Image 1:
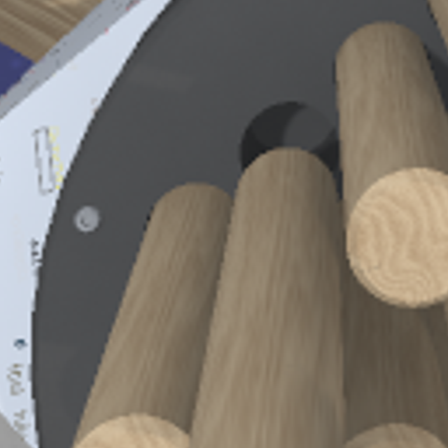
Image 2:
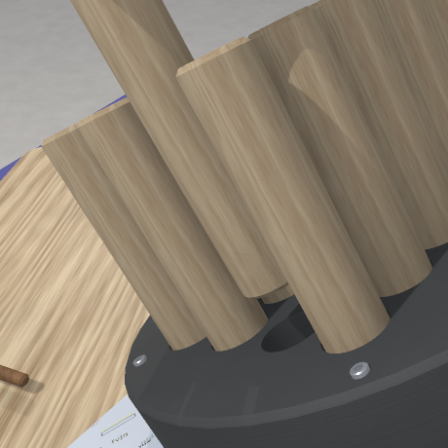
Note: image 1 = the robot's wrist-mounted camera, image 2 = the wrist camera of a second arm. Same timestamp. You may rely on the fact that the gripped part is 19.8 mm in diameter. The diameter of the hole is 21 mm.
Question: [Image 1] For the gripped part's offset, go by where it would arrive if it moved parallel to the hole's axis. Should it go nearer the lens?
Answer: Yes
